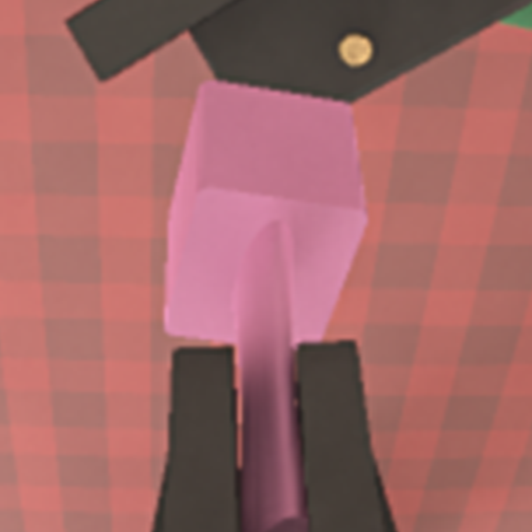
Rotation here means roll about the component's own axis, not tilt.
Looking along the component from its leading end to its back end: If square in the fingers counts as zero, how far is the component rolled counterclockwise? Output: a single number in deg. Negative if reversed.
14.6
